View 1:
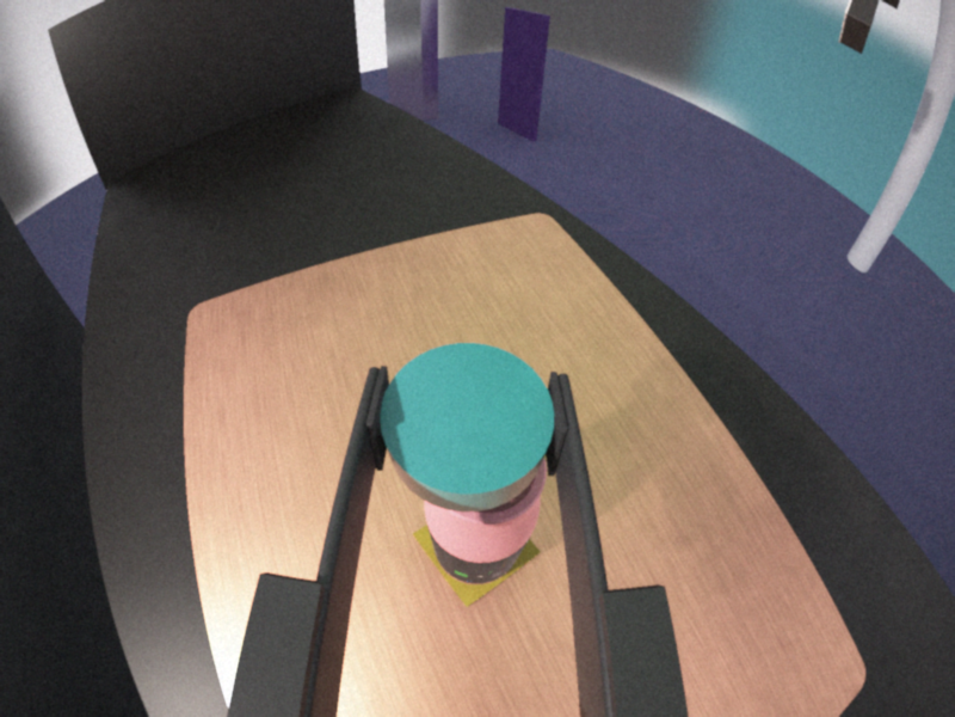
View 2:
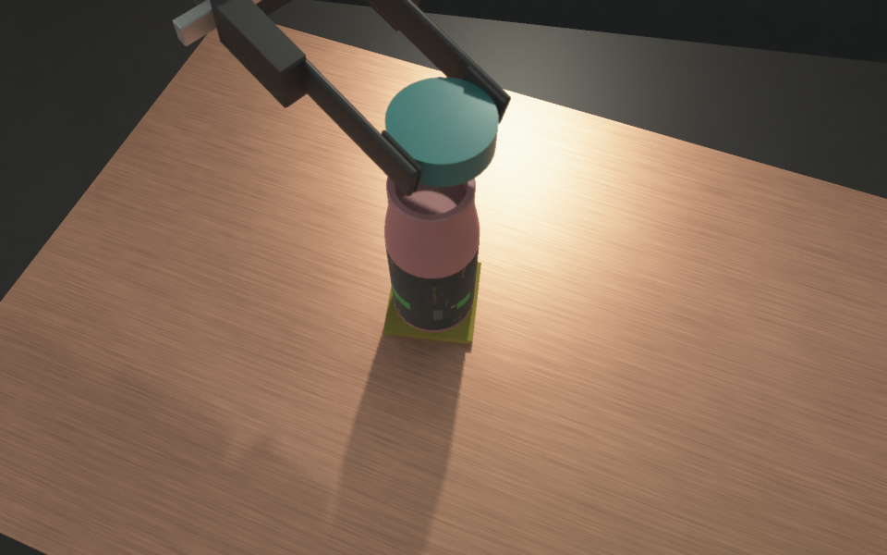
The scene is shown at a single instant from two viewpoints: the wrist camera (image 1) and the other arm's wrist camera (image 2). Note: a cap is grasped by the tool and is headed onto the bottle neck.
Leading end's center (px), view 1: (466,436)
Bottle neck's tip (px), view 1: (487,466)
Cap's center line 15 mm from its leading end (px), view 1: (467,413)
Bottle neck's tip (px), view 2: (431,183)
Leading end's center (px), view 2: (441,143)
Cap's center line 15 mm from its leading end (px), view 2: (441,120)
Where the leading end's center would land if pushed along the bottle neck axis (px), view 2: (441,174)
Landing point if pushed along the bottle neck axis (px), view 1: (466,466)

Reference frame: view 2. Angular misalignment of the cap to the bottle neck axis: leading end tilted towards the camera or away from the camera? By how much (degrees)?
Towards, 1 degree

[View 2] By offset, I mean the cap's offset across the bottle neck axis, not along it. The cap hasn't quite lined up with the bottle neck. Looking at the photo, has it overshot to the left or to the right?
It has overshot to the right.

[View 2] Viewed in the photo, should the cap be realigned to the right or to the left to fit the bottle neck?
Left

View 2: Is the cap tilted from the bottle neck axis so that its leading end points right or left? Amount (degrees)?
0 degrees

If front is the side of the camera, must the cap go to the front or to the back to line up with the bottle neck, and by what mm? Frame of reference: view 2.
To the front, 5.5 mm.

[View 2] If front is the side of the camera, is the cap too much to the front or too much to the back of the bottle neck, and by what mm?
Too much to the back, 5.5 mm.
